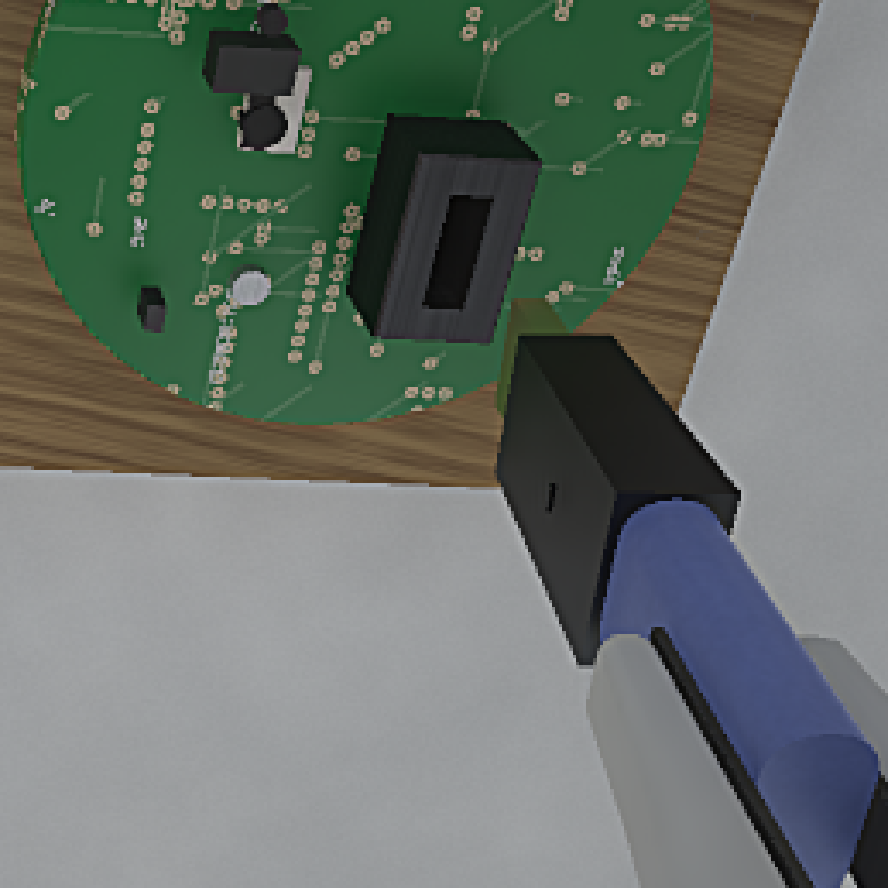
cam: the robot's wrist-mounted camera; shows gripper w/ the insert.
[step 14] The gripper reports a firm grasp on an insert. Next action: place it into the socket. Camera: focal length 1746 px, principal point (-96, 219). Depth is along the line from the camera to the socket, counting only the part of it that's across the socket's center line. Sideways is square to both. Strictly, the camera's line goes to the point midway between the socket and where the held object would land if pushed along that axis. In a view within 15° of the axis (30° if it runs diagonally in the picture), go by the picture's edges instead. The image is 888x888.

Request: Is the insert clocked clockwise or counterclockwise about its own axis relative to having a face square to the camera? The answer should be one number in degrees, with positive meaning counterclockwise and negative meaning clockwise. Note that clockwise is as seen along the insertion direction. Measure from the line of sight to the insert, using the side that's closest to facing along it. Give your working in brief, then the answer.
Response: Across its tip, its midline runs from (503, 349) to (534, 349)
Square to the camera, that would run from (504, 357) to (532, 342)
So it's rolled about 34° clockwise
=> -34
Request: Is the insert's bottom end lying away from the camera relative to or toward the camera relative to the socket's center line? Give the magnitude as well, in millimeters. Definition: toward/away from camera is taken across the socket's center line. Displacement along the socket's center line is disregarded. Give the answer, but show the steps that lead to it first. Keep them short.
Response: Tip at (518, 349), socket at (457, 253)
Gap along the axis ≈ 23.7 mm
Pushed straight in, it lands at (443, 245)
Its miss has a component of 13.9 px toward the camera
Scale that way ≈ 7.09 px/mm
Offset = 13.9 / 7.09 = 2.0 mm
=> 2.0 mm toward
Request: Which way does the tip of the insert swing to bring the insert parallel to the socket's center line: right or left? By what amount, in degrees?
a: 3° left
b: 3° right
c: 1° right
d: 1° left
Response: a
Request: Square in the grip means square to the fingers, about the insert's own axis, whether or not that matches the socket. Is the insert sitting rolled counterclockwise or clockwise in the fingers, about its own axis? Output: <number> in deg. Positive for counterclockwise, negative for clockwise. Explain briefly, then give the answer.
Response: Across its tip, its midline runs from (503, 349) to (534, 349)
Square in the fingers, that would run from (503, 349) to (534, 349)
So it's rolled about 0°
=> 0
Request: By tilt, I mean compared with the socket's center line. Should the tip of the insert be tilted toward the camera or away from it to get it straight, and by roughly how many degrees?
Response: Toward the camera, 3°
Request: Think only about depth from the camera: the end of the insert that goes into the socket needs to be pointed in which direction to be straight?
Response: Toward the camera
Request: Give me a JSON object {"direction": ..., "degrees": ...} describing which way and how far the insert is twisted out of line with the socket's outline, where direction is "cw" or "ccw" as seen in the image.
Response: {"direction": "ccw", "degrees": 6}
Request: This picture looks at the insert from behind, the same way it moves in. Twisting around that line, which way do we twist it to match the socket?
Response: Clockwise.
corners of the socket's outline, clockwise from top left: (450, 195), (494, 197), (463, 309), (421, 307)
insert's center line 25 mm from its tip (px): (600, 486)
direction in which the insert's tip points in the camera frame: [0.01, -0.44, 0.90]
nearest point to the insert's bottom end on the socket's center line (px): (533, 357)
